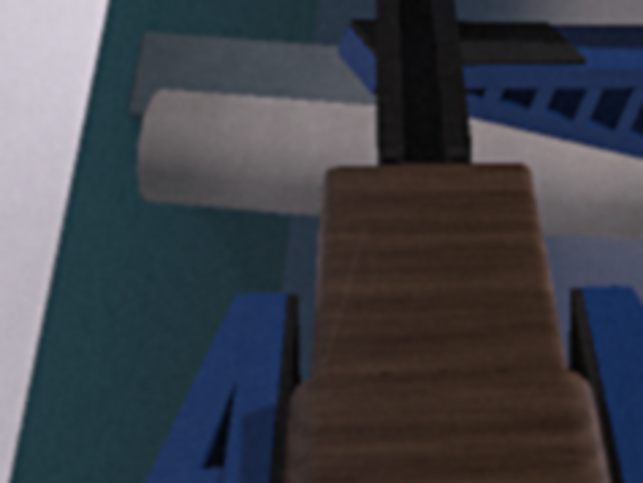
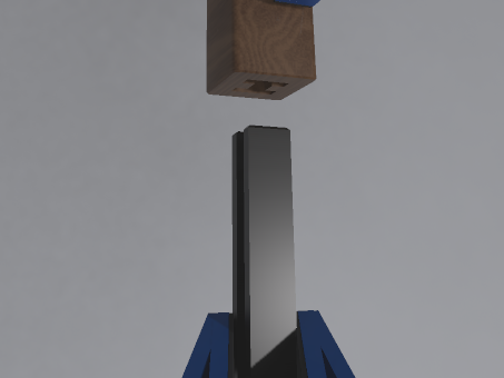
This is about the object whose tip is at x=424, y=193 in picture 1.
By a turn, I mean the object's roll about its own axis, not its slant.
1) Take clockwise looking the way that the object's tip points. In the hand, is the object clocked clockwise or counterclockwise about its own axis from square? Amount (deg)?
21° clockwise
